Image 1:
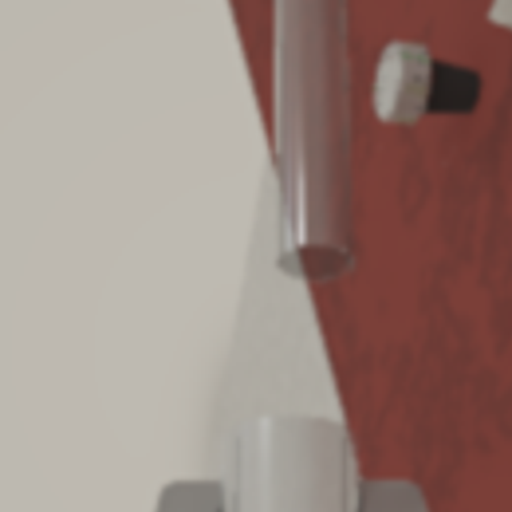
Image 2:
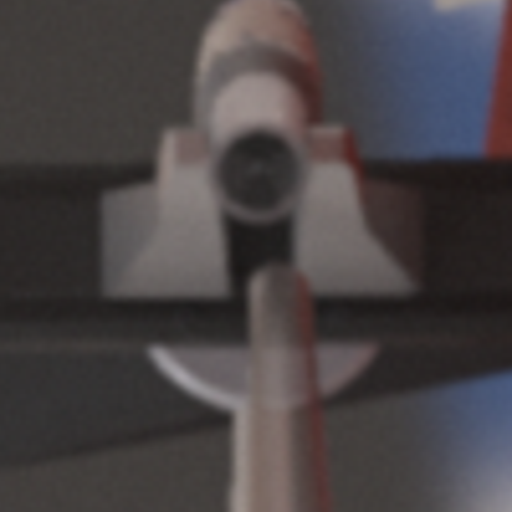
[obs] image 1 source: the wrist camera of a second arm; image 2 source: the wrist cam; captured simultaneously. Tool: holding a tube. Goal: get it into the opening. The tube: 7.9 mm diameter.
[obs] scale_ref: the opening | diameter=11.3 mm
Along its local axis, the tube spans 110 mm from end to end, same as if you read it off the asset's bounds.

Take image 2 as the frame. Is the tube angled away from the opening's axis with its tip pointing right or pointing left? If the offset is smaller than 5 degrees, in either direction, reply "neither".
neither
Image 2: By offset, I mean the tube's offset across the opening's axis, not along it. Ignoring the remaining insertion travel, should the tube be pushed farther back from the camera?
No.
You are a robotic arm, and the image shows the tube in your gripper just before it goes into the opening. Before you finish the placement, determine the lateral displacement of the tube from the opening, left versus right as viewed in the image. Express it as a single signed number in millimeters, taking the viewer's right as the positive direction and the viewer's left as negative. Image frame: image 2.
+2.4 mm
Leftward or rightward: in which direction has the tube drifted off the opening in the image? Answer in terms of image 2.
Rightward
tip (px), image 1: (316,262)
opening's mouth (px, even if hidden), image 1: (289,441)
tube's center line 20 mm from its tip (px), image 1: (312,102)
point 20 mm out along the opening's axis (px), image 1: (288,275)
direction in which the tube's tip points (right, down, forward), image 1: [0.00, 0.91, -0.42]
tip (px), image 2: (280,291)
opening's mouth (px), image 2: (259,172)
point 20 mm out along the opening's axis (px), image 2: (259,214)
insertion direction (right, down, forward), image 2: [0.01, -0.48, 0.88]
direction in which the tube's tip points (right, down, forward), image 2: [0.00, -0.49, 0.87]
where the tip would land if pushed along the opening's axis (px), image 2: (278,256)
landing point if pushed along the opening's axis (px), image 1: (319,395)
